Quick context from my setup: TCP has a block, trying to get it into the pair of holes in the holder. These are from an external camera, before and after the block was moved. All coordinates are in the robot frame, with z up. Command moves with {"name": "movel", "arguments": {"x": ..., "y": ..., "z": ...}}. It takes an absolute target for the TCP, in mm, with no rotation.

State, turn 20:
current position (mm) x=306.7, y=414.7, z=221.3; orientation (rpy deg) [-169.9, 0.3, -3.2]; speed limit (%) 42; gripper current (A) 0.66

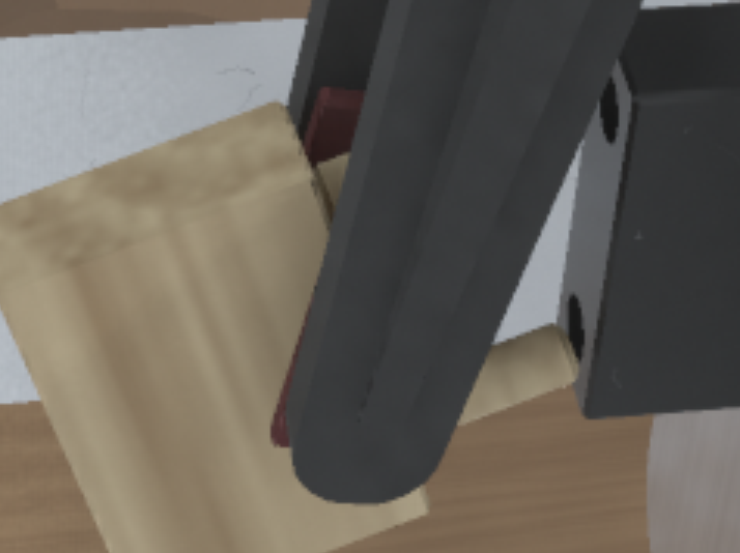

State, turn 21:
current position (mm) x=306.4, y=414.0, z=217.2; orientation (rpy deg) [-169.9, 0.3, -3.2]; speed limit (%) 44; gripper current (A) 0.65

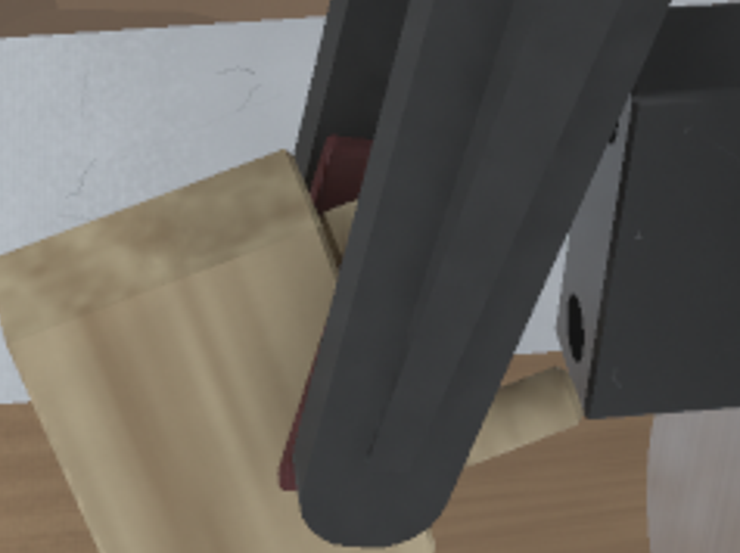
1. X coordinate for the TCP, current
306.4 mm

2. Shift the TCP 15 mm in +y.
{"name": "movel", "arguments": {"x": 306.4, "y": 429.0, "z": 217.2}}
